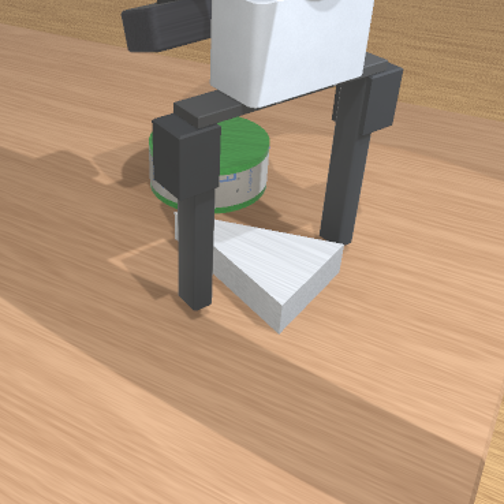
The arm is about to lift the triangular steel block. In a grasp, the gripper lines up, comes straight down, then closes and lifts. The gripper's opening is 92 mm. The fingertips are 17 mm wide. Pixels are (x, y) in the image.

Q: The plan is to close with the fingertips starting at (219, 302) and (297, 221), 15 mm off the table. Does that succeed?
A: Yes
